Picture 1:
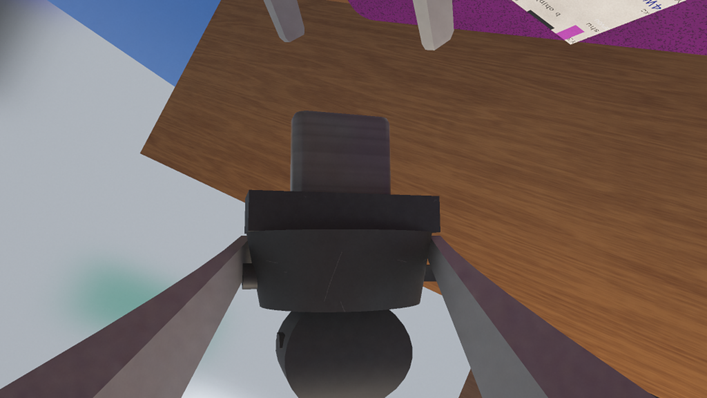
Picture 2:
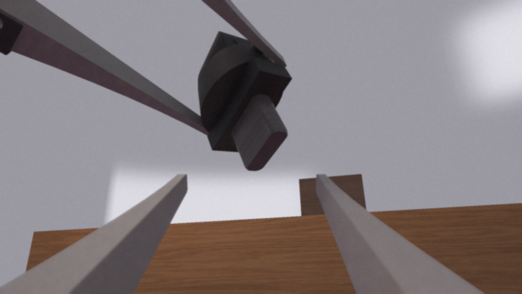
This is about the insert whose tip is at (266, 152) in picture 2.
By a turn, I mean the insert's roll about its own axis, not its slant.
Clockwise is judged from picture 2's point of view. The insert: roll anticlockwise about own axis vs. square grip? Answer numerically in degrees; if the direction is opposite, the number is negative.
16
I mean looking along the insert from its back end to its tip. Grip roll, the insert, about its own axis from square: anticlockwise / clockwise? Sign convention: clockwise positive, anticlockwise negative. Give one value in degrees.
16
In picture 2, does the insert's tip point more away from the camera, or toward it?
toward
